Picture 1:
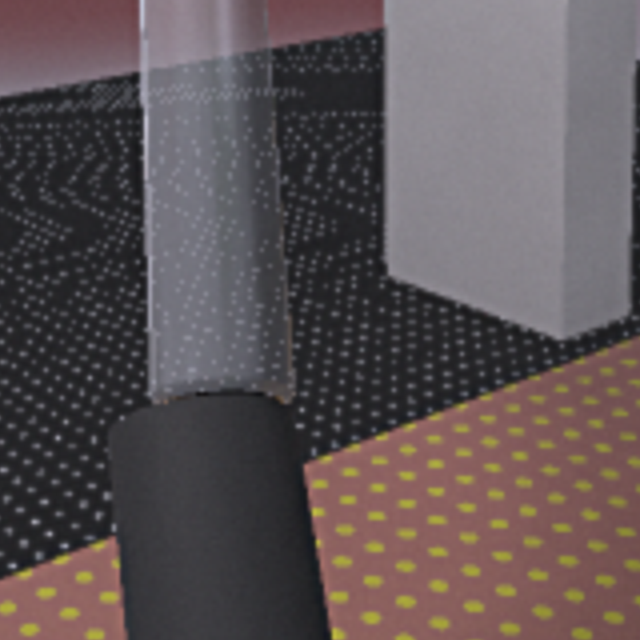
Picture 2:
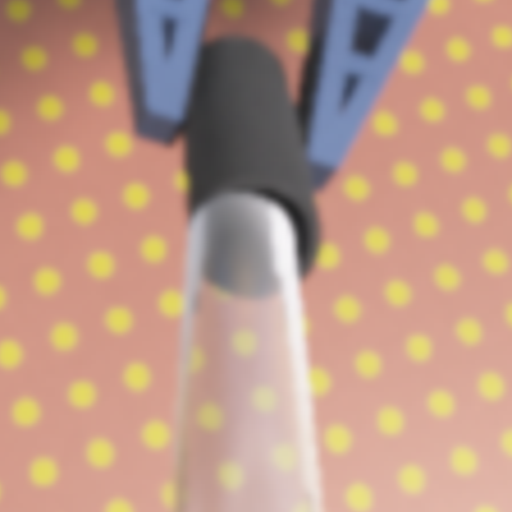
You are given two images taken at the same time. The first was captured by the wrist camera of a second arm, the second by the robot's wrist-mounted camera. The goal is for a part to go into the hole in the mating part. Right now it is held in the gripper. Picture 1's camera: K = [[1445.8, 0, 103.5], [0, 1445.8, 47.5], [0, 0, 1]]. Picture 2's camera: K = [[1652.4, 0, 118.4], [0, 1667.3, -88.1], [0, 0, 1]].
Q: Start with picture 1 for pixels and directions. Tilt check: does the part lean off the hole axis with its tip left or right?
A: left
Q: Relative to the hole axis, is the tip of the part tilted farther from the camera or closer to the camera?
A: farther
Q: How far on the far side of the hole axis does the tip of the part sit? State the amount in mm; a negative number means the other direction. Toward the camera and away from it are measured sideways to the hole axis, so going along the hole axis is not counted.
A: +0.2
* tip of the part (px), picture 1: (223, 406)
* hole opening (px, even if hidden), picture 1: (200, 426)
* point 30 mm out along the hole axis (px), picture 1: (161, 125)
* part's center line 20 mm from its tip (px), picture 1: (212, 191)
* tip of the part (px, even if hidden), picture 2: (239, 240)
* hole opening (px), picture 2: (255, 238)
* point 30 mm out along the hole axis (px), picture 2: (275, 375)
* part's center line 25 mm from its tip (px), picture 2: (241, 328)
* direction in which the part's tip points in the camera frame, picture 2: [0.06, -0.17, 0.98]
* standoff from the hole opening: 1.6 mm
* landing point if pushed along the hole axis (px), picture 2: (238, 234)
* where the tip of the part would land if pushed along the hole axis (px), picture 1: (225, 424)
